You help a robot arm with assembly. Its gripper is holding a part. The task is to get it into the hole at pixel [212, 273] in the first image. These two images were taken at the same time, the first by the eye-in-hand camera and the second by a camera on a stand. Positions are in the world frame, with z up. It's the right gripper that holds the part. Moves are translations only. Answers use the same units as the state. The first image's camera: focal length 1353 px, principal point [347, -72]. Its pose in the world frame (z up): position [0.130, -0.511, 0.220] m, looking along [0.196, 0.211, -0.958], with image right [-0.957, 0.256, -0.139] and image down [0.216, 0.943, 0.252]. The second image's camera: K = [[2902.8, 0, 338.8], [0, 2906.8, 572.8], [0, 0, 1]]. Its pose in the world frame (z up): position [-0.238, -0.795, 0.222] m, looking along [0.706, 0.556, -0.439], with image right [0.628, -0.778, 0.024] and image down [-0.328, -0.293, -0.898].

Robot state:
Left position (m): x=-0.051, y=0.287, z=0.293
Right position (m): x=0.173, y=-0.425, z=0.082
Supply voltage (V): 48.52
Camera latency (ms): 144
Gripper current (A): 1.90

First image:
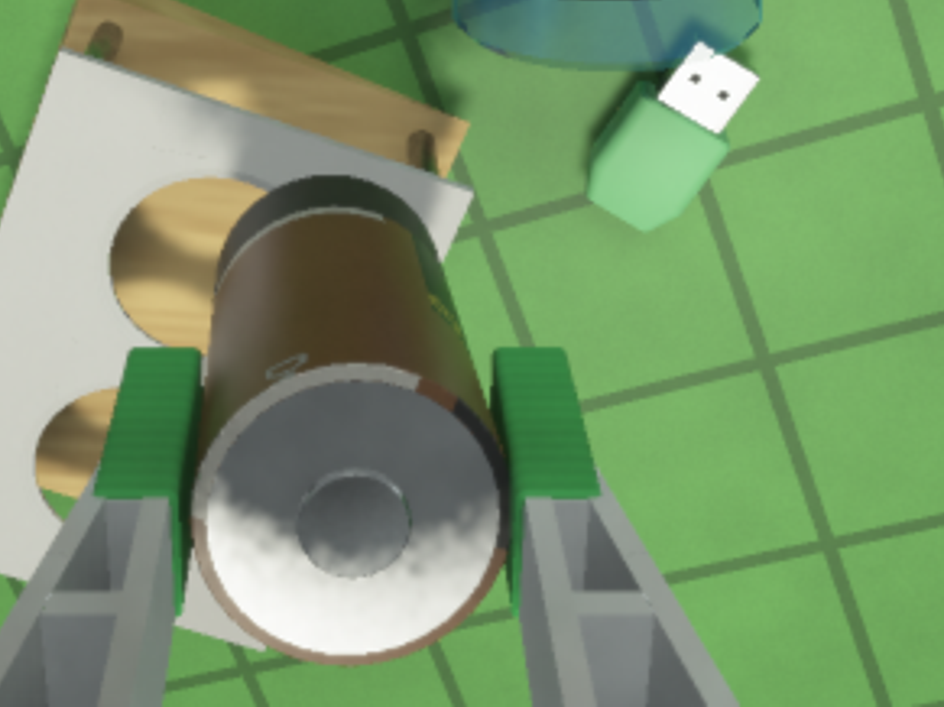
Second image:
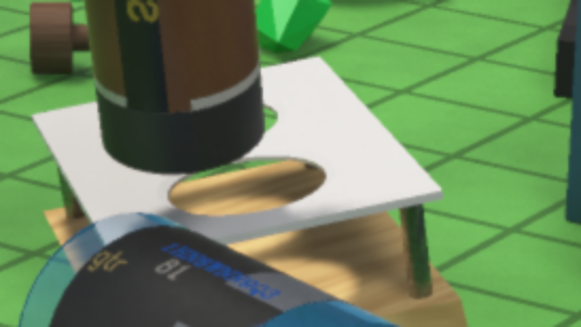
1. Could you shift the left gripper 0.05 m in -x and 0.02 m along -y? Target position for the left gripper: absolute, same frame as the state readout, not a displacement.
x=-0.101, y=0.267, z=0.293

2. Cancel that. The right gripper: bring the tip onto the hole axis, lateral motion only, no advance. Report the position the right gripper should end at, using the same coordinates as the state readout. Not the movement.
x=0.194, y=-0.420, z=0.084

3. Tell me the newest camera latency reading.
144 ms
